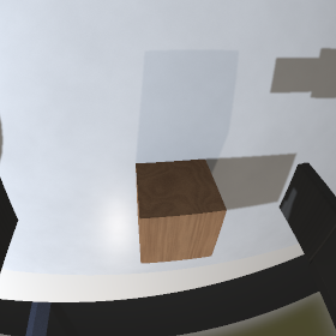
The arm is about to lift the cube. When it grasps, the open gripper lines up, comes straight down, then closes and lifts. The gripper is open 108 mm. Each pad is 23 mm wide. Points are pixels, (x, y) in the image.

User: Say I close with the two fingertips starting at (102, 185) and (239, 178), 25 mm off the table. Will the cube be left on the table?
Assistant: No
